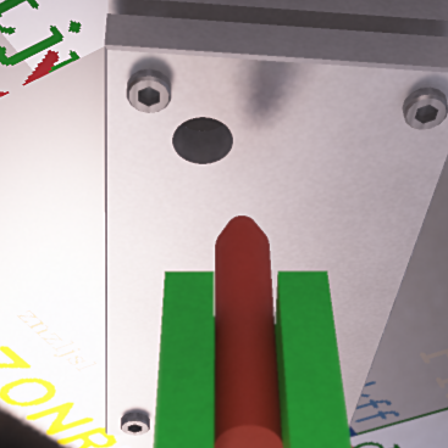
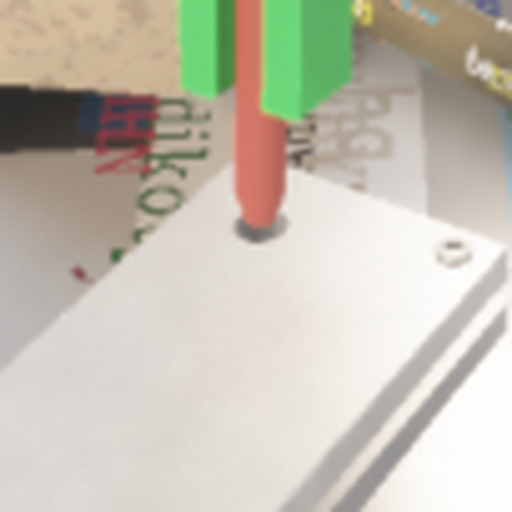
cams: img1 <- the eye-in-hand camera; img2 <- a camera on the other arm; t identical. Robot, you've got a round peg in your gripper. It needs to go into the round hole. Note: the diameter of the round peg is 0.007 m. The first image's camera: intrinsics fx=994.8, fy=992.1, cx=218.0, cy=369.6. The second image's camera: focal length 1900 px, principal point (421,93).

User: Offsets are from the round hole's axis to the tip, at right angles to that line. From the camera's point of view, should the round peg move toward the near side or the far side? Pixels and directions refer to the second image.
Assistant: Toward the far side.
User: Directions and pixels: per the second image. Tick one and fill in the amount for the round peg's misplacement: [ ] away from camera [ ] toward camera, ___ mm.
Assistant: Toward camera, 8.9 mm
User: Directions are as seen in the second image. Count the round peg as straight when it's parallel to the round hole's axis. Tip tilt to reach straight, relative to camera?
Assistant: 10° away from the camera.
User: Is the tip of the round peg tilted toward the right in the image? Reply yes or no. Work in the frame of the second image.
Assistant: no
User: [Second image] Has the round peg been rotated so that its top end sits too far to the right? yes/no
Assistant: yes
